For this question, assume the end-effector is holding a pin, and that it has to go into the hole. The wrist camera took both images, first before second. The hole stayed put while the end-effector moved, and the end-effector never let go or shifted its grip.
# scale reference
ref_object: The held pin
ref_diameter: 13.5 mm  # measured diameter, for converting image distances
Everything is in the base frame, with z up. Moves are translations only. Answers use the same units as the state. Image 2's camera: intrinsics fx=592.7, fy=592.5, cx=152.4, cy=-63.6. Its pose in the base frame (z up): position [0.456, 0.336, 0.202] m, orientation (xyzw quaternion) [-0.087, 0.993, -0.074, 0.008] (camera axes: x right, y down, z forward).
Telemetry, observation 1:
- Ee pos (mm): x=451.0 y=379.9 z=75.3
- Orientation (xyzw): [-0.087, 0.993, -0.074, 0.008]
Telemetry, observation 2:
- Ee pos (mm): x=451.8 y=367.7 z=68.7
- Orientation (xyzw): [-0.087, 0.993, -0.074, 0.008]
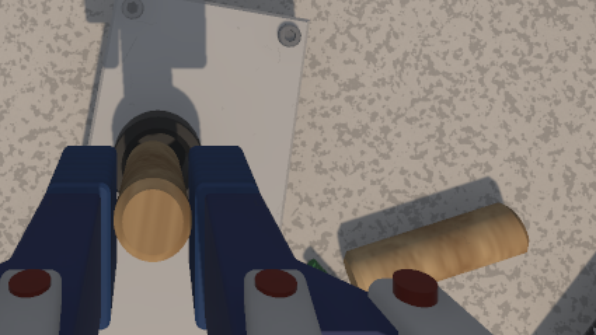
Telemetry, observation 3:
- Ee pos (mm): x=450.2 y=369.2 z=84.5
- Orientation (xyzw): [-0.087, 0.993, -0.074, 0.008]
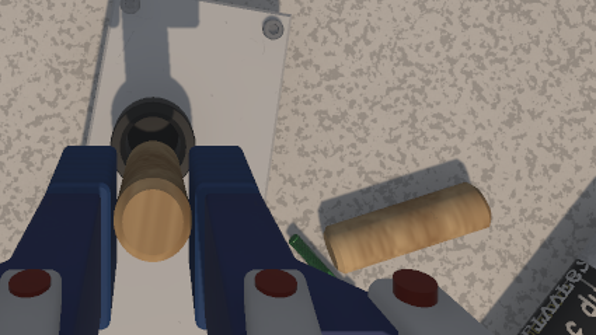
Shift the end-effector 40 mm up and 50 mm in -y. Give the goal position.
x=450.2 y=319.2 z=124.5

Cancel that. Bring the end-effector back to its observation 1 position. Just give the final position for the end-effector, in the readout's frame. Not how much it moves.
x=451.0 y=379.9 z=75.3

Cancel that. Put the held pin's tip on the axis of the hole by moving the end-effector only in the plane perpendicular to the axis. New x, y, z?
x=450.6 y=367.1 z=84.5
